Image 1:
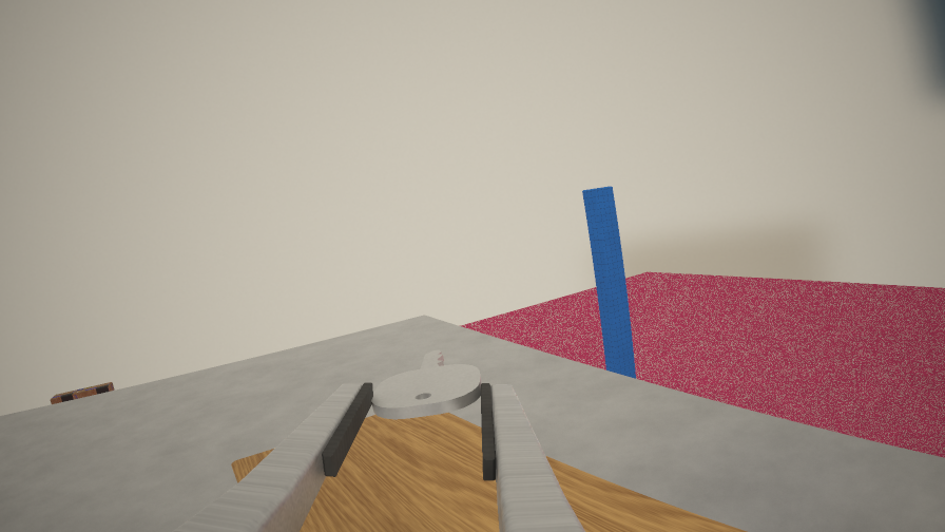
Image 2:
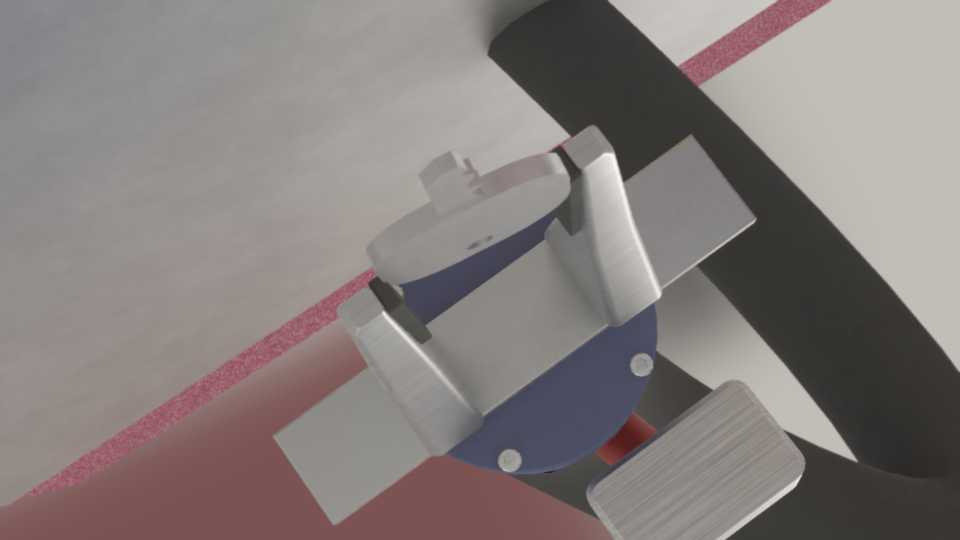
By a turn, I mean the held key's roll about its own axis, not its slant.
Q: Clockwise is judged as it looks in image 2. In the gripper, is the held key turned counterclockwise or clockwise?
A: clockwise
